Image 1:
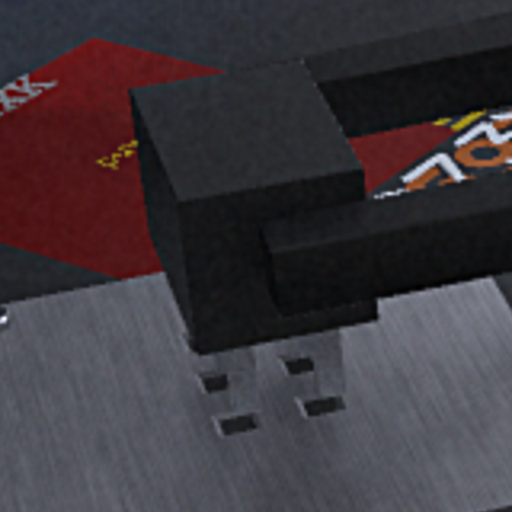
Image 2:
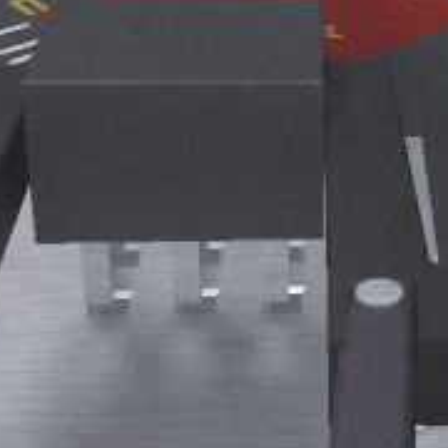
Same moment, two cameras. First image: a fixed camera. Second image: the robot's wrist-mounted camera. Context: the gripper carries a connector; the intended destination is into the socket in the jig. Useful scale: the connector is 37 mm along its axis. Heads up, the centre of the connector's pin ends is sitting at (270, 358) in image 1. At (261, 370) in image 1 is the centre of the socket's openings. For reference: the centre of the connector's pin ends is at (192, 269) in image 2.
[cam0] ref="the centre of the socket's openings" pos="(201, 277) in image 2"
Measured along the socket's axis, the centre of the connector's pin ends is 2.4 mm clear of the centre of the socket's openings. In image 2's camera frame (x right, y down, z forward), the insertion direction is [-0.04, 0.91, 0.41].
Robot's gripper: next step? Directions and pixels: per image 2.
Move the connector 0.0012 m right and 0.0014 m away from the camera. Then push it straight in.
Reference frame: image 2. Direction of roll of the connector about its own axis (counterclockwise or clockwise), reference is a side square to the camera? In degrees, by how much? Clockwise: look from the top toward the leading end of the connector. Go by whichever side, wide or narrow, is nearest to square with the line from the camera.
Clockwise, 6°
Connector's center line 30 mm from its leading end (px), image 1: (247, 170)
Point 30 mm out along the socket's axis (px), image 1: (234, 185)
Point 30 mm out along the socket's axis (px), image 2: (192, 92)
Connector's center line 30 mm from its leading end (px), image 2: (184, 82)
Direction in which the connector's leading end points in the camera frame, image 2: [-0.05, 0.90, 0.43]
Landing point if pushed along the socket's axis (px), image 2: (192, 283)
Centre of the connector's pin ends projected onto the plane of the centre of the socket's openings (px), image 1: (272, 372)
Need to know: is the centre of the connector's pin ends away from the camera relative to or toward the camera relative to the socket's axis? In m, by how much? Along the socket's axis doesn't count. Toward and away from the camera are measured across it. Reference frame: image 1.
Toward, 0.0008 m
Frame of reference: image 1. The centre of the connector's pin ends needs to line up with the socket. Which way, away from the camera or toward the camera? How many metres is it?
Away, 0.0008 m
